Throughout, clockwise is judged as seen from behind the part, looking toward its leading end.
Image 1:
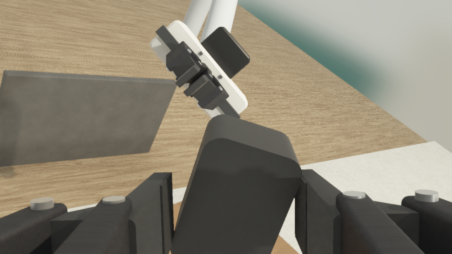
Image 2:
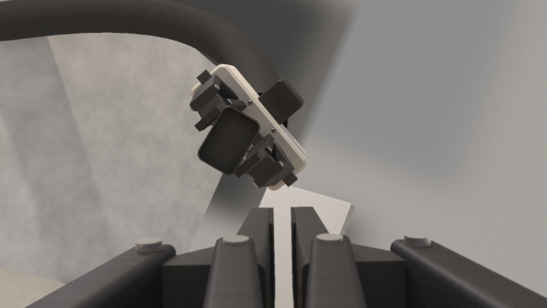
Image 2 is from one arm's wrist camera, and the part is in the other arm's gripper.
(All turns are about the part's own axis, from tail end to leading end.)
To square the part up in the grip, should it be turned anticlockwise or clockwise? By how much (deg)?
20° anticlockwise
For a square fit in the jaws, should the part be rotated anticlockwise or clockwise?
Anticlockwise
